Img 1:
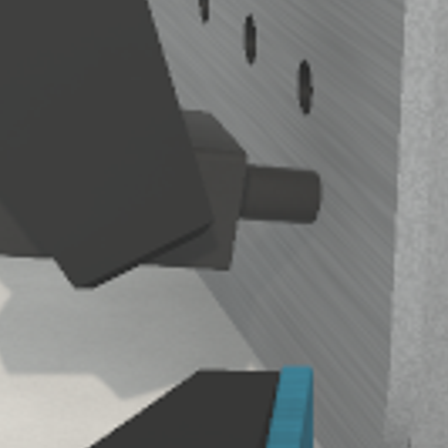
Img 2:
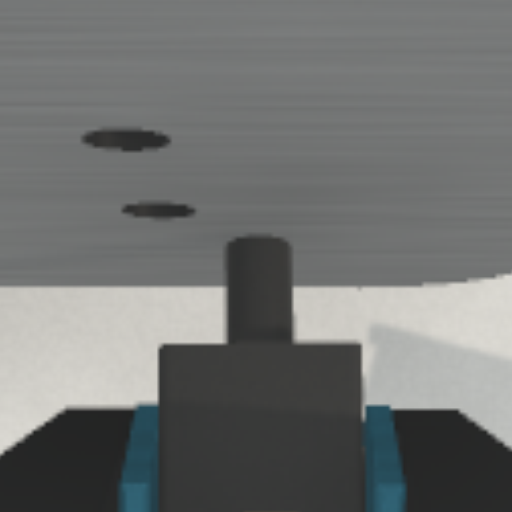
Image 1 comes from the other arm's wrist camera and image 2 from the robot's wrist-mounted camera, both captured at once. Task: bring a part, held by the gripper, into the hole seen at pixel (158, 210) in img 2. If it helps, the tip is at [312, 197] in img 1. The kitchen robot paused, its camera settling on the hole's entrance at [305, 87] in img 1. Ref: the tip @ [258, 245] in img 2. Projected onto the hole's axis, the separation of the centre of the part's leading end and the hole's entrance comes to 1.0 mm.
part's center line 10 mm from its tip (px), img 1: [228, 190]
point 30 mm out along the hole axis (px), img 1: [43, 93]
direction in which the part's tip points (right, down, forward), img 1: [0.92, 0.04, 0.38]
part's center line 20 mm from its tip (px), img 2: [261, 457]
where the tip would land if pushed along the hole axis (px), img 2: [258, 235]
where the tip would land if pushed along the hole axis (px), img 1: [321, 197]
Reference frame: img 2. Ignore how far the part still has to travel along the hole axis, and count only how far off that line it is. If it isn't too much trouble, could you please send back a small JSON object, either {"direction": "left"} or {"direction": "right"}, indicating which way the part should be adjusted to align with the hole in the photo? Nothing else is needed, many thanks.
{"direction": "left"}
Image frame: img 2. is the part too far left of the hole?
no
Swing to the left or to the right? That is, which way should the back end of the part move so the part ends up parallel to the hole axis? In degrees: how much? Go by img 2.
left, 1°
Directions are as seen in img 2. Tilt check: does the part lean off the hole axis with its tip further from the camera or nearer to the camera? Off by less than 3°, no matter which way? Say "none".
further
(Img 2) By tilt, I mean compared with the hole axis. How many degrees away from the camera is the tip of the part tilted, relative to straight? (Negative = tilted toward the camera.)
7°
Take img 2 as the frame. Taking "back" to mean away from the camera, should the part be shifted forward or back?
forward
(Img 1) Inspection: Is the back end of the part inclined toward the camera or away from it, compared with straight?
The back end is inclined 4° toward the camera.
